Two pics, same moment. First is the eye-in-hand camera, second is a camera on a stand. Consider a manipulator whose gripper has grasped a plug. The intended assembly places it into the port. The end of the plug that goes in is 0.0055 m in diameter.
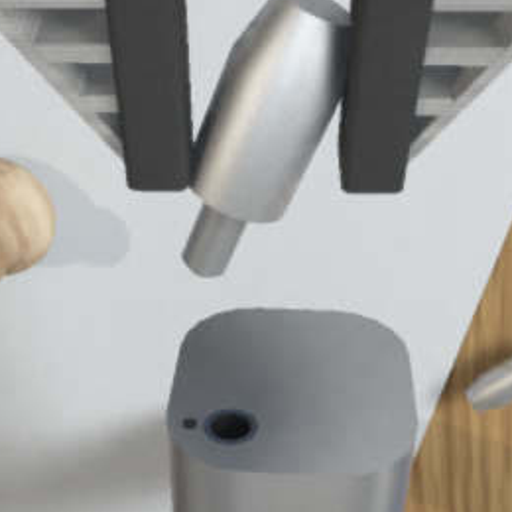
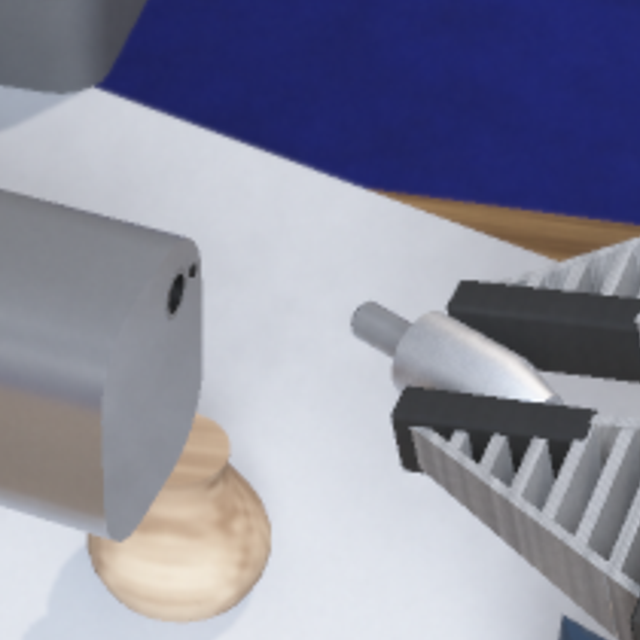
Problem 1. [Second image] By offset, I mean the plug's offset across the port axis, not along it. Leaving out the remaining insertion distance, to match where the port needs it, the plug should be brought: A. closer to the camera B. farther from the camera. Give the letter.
A
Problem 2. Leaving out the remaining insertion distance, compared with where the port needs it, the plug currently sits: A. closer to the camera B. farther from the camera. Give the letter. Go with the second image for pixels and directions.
B
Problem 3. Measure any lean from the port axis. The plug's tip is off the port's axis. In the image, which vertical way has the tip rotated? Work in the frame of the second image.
Up
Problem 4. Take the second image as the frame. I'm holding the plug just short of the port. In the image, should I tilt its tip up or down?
Down
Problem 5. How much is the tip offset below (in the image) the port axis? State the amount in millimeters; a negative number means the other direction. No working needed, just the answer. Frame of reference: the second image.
-3
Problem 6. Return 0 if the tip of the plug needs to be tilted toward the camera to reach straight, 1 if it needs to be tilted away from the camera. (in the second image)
0
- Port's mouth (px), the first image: (230, 426)
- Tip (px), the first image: (201, 267)
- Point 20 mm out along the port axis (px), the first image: (229, 304)
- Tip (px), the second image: (360, 316)
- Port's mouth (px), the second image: (175, 293)
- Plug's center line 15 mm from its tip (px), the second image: (444, 365)
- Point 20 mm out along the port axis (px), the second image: (309, 329)
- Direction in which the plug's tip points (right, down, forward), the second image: [-0.67, -0.29, 0.69]
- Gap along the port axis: 26 mm
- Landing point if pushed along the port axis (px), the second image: (184, 270)
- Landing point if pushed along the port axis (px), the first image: (206, 434)
